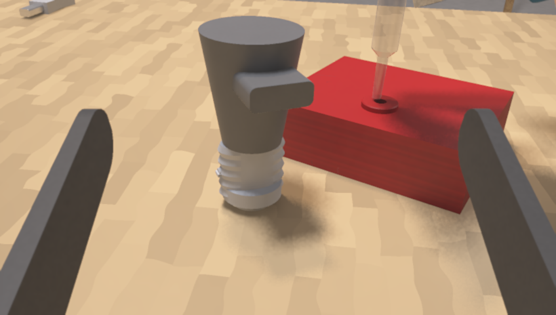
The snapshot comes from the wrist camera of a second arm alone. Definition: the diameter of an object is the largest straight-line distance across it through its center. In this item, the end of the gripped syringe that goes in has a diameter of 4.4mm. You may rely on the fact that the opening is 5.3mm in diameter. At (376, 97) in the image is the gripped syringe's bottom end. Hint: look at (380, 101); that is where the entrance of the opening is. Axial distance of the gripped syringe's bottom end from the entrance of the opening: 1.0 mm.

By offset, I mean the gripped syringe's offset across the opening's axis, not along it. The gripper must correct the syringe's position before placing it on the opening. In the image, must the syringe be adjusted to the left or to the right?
To the right
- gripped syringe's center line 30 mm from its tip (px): (388, 24)
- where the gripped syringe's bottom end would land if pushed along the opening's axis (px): (376, 100)
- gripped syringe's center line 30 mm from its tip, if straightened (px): (385, 24)
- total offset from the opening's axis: 1.8 mm
